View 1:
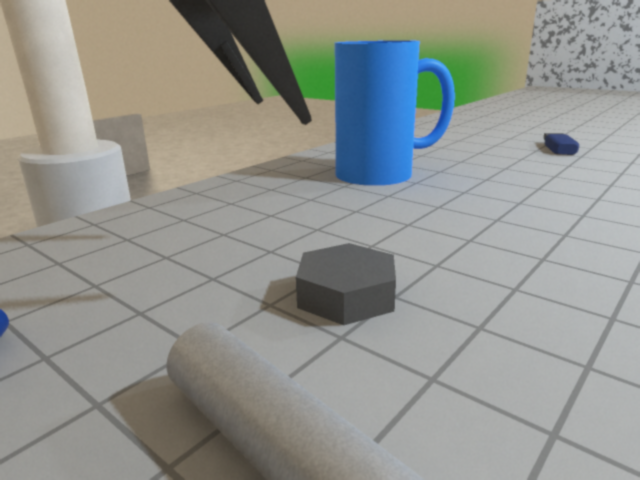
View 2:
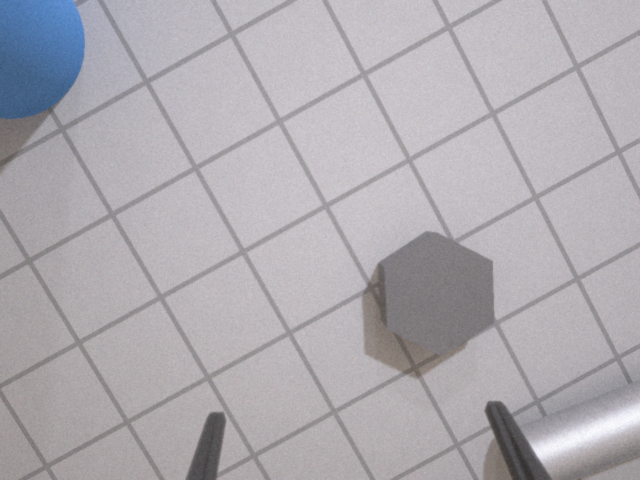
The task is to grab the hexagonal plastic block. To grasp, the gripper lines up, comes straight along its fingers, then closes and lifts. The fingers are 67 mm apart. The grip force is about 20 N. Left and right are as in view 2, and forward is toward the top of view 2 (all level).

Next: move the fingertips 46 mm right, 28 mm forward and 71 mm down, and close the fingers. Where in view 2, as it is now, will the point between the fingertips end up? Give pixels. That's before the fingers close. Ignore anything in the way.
(445, 266)

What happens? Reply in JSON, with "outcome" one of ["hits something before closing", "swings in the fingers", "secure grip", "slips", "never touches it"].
{"outcome": "secure grip"}

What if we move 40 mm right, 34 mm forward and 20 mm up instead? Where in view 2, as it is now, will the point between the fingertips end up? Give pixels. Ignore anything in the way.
(559, 295)

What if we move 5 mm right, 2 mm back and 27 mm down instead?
(362, 375)
